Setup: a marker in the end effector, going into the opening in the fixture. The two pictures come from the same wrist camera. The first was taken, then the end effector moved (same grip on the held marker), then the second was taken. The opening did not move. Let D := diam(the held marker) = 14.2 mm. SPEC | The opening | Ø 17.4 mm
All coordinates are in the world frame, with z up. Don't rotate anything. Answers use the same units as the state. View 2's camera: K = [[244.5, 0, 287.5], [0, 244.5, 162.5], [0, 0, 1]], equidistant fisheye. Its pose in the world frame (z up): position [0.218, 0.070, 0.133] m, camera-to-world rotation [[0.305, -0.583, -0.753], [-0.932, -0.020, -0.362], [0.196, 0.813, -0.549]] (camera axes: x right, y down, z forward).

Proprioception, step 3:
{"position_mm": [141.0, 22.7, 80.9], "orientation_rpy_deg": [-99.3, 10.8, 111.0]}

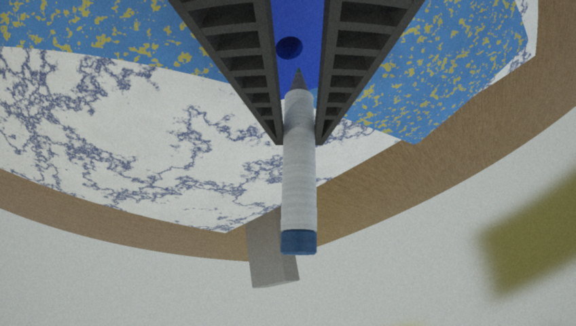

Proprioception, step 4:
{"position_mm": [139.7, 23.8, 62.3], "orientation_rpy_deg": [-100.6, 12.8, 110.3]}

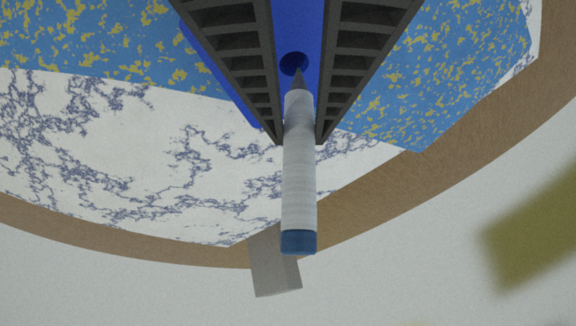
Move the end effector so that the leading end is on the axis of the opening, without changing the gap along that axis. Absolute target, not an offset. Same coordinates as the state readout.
[138.2, 24.3, 62.3]
